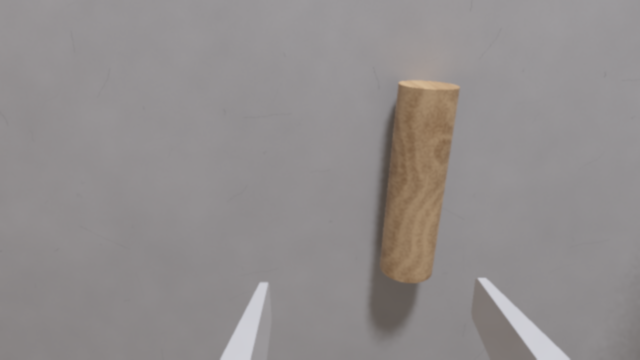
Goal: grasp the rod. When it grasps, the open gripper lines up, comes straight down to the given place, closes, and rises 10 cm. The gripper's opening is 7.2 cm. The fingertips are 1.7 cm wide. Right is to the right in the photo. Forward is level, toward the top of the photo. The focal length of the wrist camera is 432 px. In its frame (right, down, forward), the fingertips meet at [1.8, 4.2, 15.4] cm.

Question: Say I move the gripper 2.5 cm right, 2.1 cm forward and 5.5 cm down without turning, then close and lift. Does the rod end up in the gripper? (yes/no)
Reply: yes

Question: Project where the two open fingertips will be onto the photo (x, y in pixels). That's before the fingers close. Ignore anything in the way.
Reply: [335, 188] and [492, 185]

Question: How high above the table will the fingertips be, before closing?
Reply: 1.5 cm

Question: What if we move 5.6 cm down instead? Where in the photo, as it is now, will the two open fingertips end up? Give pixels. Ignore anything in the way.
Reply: [282, 228] and [433, 224]

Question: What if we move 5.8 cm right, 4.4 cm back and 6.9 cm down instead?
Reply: [393, 289] and [526, 286]

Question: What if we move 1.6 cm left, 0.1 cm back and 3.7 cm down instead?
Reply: [242, 250] and [407, 247]

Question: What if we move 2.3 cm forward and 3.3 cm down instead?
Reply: [276, 202] and [453, 198]

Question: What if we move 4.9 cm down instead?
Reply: [281, 235] and [437, 231]

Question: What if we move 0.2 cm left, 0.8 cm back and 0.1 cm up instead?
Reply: [265, 322] and [466, 318]
